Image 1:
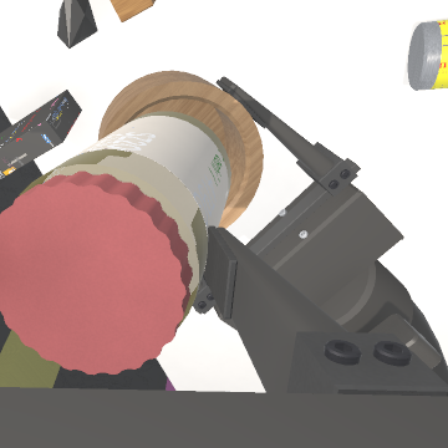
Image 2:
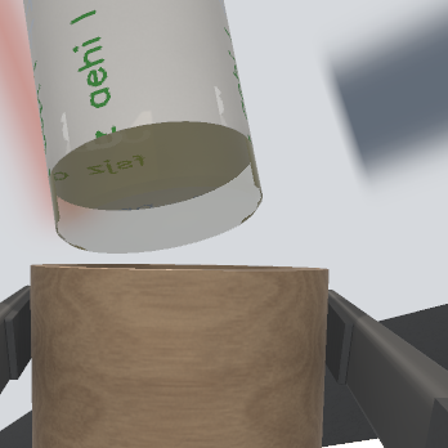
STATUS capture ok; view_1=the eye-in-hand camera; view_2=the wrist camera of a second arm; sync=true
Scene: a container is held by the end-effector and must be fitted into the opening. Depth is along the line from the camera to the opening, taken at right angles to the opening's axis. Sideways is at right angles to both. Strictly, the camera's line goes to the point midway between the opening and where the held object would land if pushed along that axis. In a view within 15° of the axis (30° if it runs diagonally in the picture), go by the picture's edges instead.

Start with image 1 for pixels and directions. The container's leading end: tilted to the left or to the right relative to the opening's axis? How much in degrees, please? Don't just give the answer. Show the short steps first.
Leading end at [165, 176]
50 mm back along its center line: [142, 206]
If it were straight, that would be at [178, 209]
The difference has a component of 31.9 px to the left
At about 2.45 px/mm, that's 31.9 / 2.45 = 13.0 mm
Its back end leans asin(13.0 / 50) = 15° that way, so its leading end points to the right
Final answer: Right, 15°
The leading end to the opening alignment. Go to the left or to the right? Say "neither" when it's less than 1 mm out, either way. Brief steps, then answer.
Leading end at [165, 176], opening at [179, 168]
Gap along the axis ≈ 12.6 mm
Pushed straight in, it lands at [163, 169]
Its miss has a component of 14.9 px to the left
Scale that way ≈ 1.95 px/mm
Offset = 14.9 / 1.95 = 7.6 mm
Final answer: Right
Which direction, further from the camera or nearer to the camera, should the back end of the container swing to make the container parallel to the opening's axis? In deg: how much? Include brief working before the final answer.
Leading end at [165, 176]
50 mm back along its center line: [142, 206]
If it were straight, that would be at [178, 209]
The difference has a component of 15.8 px nearer to the camera
At about 2.28 px/mm, that's 15.8 / 2.28 = 6.9 mm
Its back end leans asin(6.9 / 50) = 8° that way, so its leading end points further from the camera
Final answer: Further, 8°
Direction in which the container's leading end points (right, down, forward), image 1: [0.31, -0.37, 0.87]
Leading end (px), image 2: [161, 225]
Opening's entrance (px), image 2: [179, 266]
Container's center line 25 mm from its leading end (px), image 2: [148, 149]
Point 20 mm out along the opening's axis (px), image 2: [180, 199]
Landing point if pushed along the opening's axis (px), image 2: [160, 265]
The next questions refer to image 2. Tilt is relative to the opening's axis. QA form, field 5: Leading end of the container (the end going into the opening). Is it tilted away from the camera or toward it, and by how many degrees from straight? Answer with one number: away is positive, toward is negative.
-14°
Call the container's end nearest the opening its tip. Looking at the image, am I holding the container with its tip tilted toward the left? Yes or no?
No
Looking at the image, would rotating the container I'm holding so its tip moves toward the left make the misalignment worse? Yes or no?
No
